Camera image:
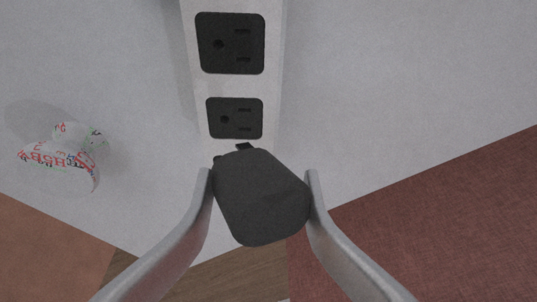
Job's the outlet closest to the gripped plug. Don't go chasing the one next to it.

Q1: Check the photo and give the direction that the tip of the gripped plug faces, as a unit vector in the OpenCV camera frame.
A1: [-0.39, -0.33, 0.86]

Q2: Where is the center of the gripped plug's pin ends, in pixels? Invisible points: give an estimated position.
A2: (231, 159)

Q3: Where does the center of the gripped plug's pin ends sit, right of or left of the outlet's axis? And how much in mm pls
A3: Right, 0.9 mm

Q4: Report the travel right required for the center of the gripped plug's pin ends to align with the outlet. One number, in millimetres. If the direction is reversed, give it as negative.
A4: -0.9

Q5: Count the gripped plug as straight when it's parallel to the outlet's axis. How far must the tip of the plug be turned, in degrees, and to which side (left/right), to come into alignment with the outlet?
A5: 18.2 degrees, right

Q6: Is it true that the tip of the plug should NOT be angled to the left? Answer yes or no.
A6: yes

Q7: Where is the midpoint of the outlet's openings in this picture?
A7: (235, 119)

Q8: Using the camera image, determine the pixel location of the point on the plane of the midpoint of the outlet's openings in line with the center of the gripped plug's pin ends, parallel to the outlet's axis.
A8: (237, 117)

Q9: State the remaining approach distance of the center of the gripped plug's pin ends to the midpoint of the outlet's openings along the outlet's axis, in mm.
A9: 33.2 mm

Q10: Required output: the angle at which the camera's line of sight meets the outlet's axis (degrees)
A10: 35.1°

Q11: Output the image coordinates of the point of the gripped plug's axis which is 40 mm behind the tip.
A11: (264, 202)

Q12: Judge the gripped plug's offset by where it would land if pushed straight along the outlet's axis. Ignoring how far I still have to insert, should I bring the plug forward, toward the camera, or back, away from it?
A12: I should bring it back.

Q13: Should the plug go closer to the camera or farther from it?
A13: Farther

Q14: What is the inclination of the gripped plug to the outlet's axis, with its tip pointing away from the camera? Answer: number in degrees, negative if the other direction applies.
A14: 23.3

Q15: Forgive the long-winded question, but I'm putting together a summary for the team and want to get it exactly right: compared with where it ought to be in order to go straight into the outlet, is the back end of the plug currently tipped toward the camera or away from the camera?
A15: Toward
